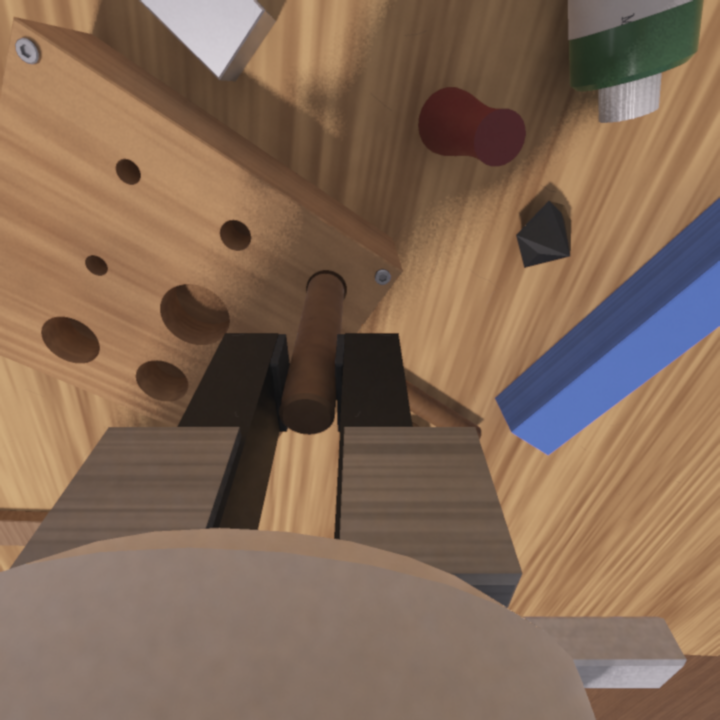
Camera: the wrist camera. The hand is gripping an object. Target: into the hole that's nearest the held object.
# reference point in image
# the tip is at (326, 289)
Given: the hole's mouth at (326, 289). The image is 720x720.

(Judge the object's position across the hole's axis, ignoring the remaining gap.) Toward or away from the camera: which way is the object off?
Toward the camera
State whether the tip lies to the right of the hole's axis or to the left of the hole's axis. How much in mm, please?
0 mm
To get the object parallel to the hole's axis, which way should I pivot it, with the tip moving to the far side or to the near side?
far side
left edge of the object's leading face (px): (311, 287)
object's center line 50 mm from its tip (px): (314, 367)
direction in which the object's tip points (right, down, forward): [0.00, -0.58, 0.82]
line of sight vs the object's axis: 25°
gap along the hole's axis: 2 mm
